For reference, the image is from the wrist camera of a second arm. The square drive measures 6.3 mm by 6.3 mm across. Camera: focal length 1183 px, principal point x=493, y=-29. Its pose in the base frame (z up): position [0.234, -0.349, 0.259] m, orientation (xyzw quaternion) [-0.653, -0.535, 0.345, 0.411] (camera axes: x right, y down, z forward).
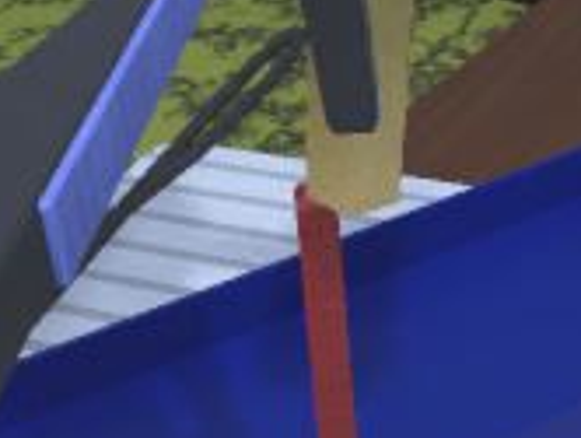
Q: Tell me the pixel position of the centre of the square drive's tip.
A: x=314, y=188

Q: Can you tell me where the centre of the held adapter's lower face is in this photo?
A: x=354, y=185

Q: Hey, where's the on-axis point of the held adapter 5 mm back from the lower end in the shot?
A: x=356, y=157

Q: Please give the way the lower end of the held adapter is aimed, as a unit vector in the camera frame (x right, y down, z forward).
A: [-0.09, 0.89, 0.45]

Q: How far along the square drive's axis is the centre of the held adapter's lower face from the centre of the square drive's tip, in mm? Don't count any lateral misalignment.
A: 3 mm

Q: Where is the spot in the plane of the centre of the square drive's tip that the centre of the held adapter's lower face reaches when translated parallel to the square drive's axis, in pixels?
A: x=356, y=204

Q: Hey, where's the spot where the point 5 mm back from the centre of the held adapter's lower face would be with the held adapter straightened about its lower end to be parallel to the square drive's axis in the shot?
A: x=352, y=156

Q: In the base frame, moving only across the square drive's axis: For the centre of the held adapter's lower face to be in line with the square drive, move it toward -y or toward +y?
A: -y

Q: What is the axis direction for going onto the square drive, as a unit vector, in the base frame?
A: [0.00, 0.00, -1.00]

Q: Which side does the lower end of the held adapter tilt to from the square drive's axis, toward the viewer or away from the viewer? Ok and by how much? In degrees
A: Away, 3 deg

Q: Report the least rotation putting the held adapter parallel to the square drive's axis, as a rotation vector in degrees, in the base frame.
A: [5, -3, 0]

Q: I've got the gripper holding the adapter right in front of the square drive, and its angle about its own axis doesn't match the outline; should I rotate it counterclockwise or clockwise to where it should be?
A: Rotate it 10° counterclockwise.

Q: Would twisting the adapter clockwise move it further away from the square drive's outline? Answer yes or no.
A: Yes

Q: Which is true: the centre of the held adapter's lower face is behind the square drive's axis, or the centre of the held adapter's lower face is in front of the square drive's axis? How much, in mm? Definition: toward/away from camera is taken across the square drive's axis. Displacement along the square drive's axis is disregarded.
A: In front, 5 mm

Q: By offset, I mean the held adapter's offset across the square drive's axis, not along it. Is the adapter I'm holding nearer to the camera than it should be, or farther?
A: It's nearer than it should be.

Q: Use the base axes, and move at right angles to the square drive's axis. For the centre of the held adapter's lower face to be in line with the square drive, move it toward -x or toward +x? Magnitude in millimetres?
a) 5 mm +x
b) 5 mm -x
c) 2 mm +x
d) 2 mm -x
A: b

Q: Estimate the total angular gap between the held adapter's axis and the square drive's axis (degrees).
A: 6 deg
